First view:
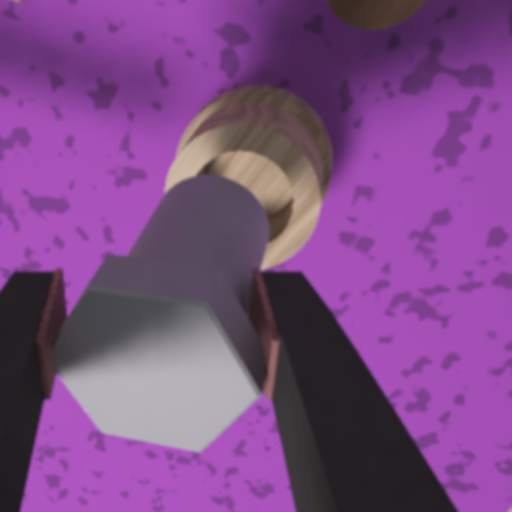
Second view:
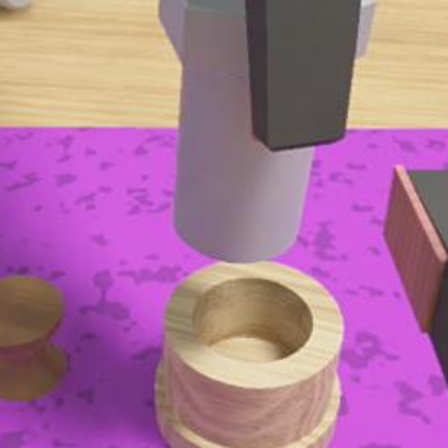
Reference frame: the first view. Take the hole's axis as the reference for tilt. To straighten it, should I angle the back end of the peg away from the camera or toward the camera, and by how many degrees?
Toward the camera, 3 degrees
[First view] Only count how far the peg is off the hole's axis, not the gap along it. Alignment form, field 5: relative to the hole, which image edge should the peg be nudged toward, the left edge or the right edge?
Right edge
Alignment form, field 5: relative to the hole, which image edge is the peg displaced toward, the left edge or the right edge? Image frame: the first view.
Left edge
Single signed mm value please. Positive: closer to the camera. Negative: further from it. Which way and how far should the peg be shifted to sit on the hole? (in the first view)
-5
